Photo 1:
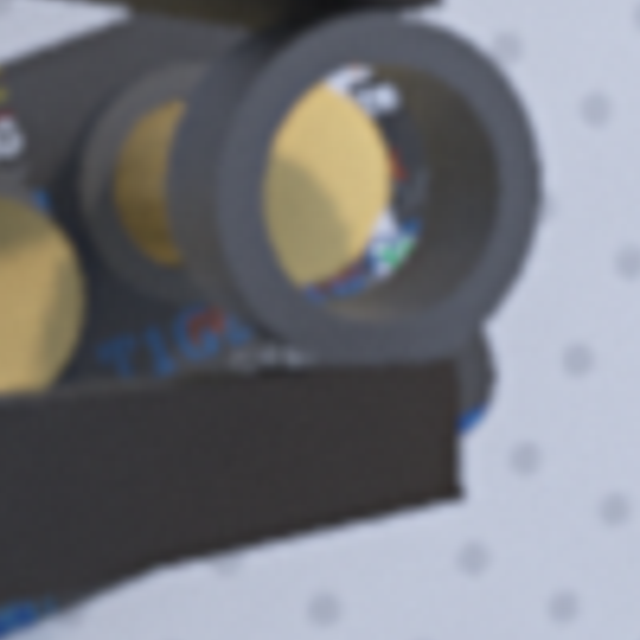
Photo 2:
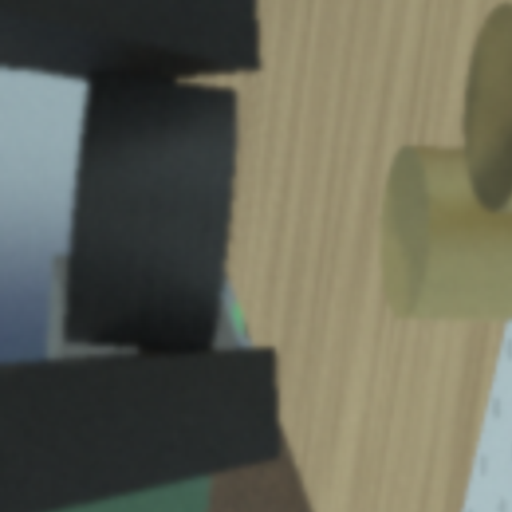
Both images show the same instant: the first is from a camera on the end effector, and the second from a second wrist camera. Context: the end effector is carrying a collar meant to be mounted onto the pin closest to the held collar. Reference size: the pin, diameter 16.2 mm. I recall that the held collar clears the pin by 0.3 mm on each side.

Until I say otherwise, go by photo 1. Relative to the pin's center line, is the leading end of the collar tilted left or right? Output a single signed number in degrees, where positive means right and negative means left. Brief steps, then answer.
Leading end at [319, 181]
10 mm back along its center line: [374, 191]
If it were straight, that would be at [357, 180]
The difference has a component of 17.3 px right
At about 14.61 px/mm, that's 17.3 / 14.61 = 1.2 mm
Its back end leans asin(1.2 / 10) = 7° that way, so its leading end points left
Final answer: -7
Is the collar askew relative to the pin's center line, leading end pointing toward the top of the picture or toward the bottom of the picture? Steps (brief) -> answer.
Leading end at [319, 181]
10 mm back along its center line: [374, 191]
If it were straight, that would be at [357, 180]
The difference has a component of 11.3 px toward the bottom of the picture
At about 15.37 px/mm, that's 11.3 / 15.37 = 0.7 mm
Its back end leans asin(0.7 / 10) = 4° that way, so its leading end points toward the top of the picture
Final answer: up
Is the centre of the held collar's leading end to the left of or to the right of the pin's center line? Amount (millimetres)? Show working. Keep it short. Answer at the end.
Leading end at [319, 181], pin at [289, 181]
Gap along the axis ≈ 16.6 mm
Pushed straight on, it lands at [267, 182]
Its miss has a component of 22.1 px left
Scale that way ≈ 12.33 px/mm
Offset = 22.1 / 12.33 = 1.8 mm
Final answer: left, 1.8 mm
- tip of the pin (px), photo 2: [403, 232]
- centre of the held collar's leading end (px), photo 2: [224, 222]
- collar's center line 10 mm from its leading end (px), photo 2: [102, 209]
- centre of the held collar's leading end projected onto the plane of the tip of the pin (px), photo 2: [409, 230]
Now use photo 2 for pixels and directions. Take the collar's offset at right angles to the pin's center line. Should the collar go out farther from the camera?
Yes
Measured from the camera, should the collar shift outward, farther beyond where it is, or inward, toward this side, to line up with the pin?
Outward
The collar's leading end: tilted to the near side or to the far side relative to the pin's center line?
near side
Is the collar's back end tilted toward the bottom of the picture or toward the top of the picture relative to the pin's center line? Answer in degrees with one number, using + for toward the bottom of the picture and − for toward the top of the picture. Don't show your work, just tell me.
-4
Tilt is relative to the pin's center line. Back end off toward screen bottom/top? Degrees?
Toward screen top, 4°
